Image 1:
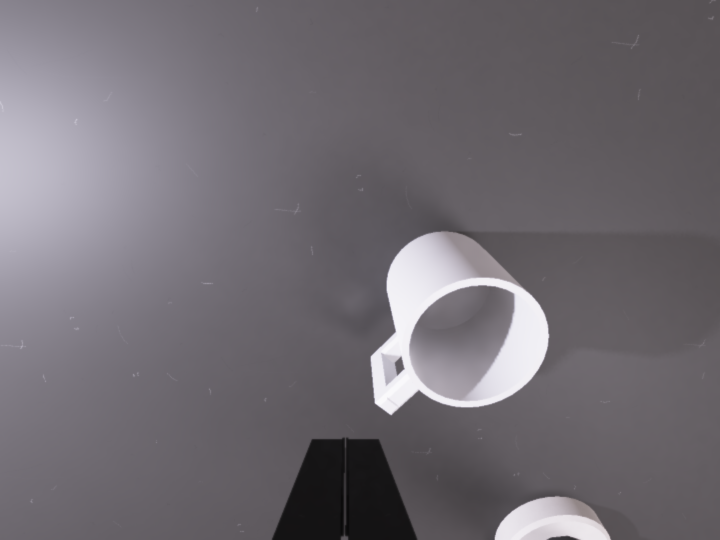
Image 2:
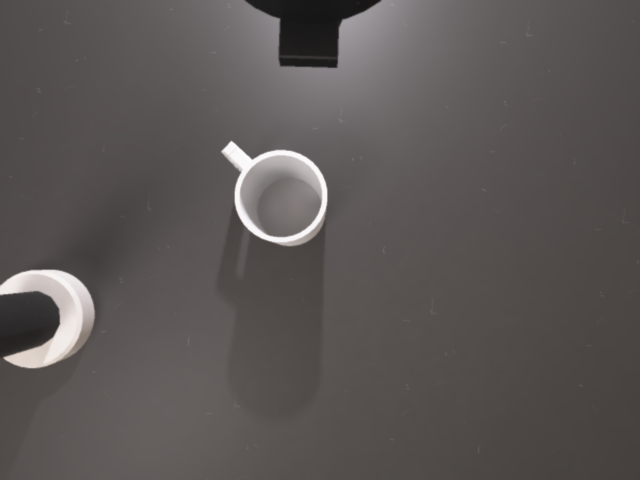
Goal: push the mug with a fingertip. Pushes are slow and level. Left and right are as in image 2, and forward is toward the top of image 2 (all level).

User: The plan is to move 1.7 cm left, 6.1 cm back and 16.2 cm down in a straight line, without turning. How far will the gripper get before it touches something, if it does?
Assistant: About 10.3 cm
